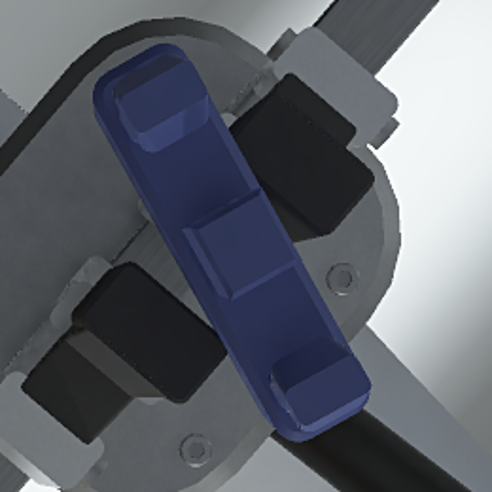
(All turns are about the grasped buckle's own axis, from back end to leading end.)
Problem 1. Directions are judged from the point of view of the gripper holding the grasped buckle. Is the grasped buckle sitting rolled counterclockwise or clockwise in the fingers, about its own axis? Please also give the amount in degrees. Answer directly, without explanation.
Counterclockwise, 20.0°
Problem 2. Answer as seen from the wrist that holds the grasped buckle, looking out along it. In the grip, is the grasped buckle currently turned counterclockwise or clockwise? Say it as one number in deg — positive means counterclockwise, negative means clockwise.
20.0
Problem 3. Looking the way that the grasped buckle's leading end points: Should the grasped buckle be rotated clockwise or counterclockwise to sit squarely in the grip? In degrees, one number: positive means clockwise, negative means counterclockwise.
20.0
